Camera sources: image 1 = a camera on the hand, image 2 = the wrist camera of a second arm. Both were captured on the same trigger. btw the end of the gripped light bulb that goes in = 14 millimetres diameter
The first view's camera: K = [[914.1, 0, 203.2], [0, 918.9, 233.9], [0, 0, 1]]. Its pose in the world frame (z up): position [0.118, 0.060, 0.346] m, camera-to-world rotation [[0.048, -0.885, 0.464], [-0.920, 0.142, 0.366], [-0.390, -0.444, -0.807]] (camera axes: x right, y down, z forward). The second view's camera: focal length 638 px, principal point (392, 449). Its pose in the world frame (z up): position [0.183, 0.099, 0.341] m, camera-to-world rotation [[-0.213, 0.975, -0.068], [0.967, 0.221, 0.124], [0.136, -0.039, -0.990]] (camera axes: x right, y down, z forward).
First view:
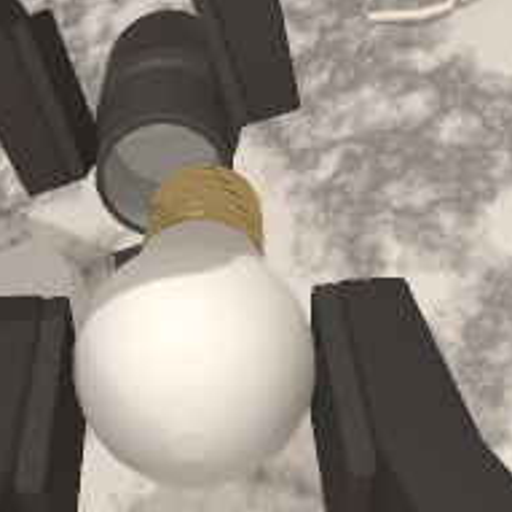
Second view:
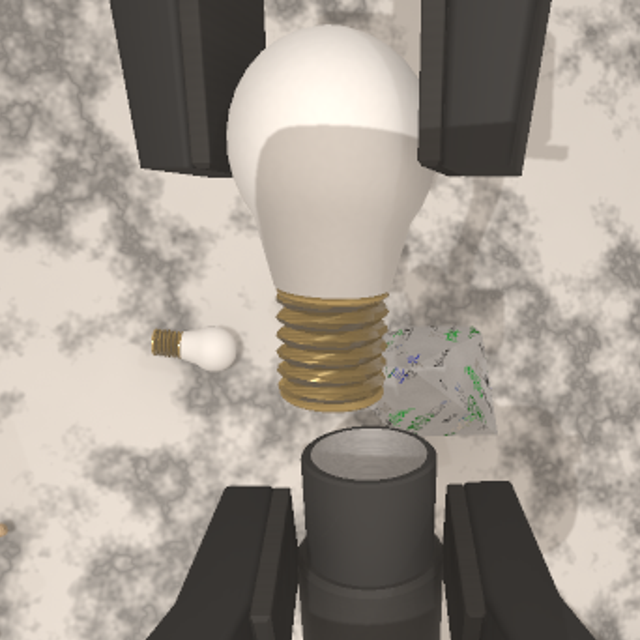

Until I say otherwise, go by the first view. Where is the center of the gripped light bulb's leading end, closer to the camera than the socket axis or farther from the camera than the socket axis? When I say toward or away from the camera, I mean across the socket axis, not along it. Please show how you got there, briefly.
The first view: leading end at (206, 212), socket at (164, 179)
The second view: leading end at (331, 393), socket at (369, 452)
Let g be the gap along the axis, d the offset away from the first view's camera, and s the offset to the right in the first view
s ≈ 5.3 mm
In the first view it looks 3.7 mm out along the axis: 0.45 g + 0.89 d - 0.04 s = 3.7
In the second view it looks 7.7 mm out along the axis: 0.9 g + 0.41 d + 0.16 s = 7.7
Solving: g = 7.3 mm, d = 0.7 mm
=> farther
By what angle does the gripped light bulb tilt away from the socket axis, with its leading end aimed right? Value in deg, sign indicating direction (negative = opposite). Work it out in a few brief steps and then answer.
Leading end at (206, 212)
30 mm back along its center line: (194, 370)
If it were straight, that would be at (209, 368)
The difference has a component of 15.2 px left
At about 10.68 px/mm, that's 15.2 / 10.68 = 1.4 mm
Its rear end leans asin(1.4 / 30) = 3° that way, so its leading end points right
=> +3
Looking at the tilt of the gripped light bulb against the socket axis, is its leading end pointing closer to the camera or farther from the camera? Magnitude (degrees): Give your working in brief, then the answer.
If it were straight, the gripped light bulb would be seen about 29° from end-on
It's seen about 29° from end-on
Its rear end leans 29 - 29 = 0°
=> 0 degrees
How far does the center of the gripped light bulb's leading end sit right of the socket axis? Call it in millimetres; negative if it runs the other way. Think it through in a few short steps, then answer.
Leading end at (206, 212), socket at (164, 179)
Gap along the axis ≈ 7.4 mm
Pushed straight in, it lands at (205, 184)
Its miss has a component of 41.5 px right
Scale that way ≈ 7.78 px/mm
Offset = 41.5 / 7.78 = 5.3 mm
=> +5.3
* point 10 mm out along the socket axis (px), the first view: (161, 217)
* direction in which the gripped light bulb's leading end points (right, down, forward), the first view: [0.04, -0.51, 0.86]
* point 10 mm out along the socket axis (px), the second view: (368, 380)
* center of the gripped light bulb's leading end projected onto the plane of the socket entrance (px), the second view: (334, 444)
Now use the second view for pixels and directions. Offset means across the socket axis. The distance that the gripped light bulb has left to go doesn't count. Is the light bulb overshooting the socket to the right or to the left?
left
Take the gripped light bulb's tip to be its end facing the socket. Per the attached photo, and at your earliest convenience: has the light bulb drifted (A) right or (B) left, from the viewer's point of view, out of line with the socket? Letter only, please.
B
